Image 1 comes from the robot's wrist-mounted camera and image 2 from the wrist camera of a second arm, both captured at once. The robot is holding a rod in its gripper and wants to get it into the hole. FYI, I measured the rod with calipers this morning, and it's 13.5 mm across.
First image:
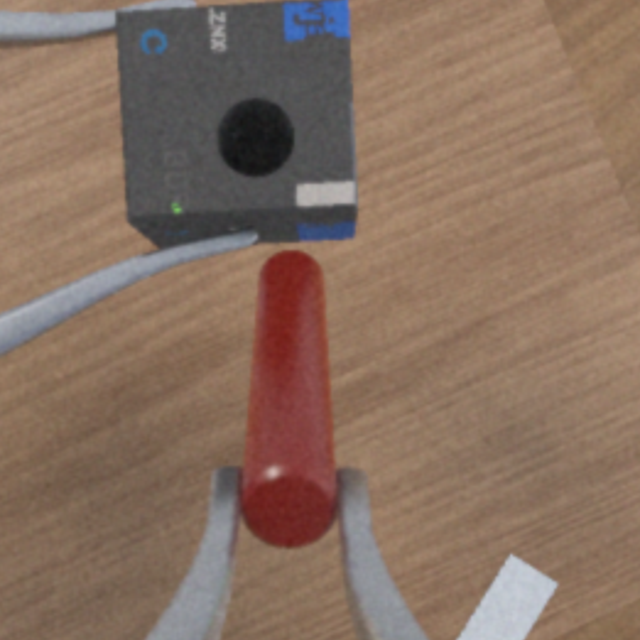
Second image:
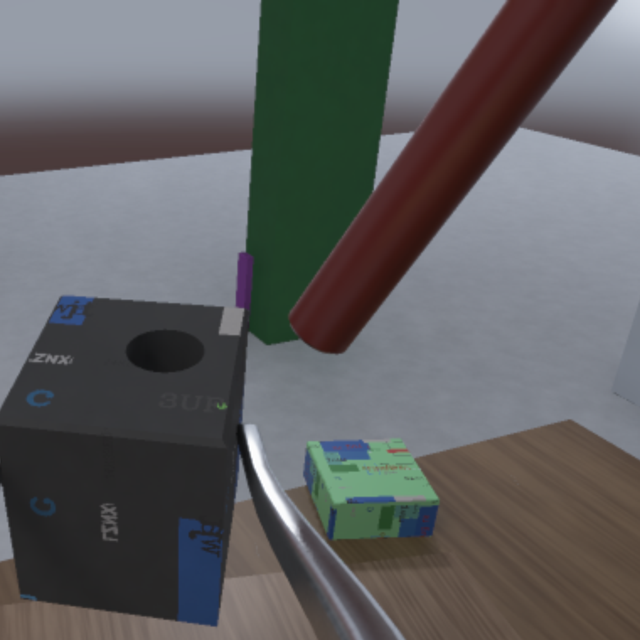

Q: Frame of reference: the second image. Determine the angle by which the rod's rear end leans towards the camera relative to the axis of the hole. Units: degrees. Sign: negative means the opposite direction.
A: 1
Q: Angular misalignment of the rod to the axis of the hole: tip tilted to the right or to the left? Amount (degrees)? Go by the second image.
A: 26 degrees left
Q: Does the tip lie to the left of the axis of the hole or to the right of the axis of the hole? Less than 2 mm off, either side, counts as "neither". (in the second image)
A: right
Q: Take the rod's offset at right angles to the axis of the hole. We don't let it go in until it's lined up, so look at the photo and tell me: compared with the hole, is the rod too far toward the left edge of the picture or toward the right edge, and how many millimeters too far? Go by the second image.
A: Toward the right edge, 30.0 mm
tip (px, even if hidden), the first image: (291, 279)
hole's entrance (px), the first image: (255, 137)
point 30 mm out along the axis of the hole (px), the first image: (245, 102)
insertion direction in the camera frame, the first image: [0.04, -0.04, 1.00]
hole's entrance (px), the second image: (165, 350)
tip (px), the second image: (315, 334)
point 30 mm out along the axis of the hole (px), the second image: (164, 211)
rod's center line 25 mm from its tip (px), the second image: (389, 233)
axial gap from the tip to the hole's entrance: 2.9 mm
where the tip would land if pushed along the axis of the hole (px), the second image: (314, 346)
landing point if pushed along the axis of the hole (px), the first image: (291, 281)
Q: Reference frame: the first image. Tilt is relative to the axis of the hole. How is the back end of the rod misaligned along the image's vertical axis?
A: Tilted down
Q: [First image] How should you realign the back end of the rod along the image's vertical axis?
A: Tilt it up
